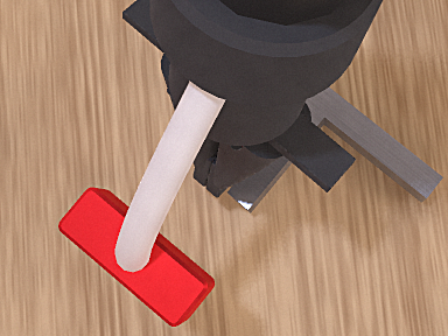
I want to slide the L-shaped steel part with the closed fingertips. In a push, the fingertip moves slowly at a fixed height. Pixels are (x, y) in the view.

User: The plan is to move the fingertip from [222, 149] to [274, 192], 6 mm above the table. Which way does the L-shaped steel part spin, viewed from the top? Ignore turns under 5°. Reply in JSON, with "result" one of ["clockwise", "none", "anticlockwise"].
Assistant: {"result": "anticlockwise"}
